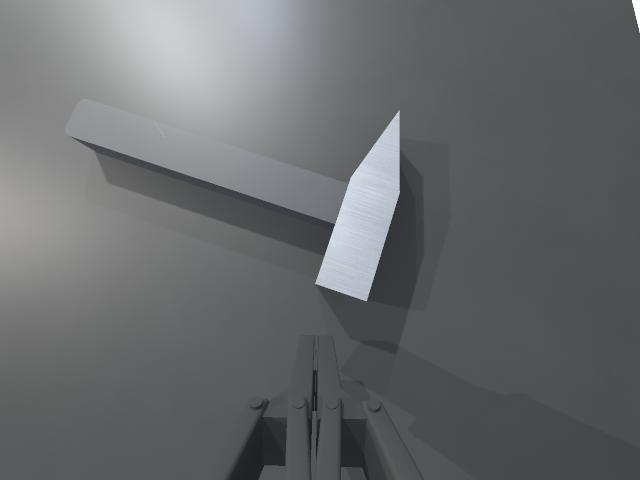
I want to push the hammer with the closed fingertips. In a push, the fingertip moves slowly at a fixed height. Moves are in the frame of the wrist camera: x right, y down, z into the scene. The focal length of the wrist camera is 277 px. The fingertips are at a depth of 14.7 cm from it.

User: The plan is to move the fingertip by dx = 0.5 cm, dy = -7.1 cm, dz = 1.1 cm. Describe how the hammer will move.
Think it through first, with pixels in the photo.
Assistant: The push goes from [315, 353] to [325, 220].
In the photo, it goes mostly up.
The center of mass is at [347, 215].
The push's line passes left of the center of mass.
Pushing up, left of the center of mass, turns it clockwise.
Answer: It slides, and turns clockwise by about 10° (seen from above).
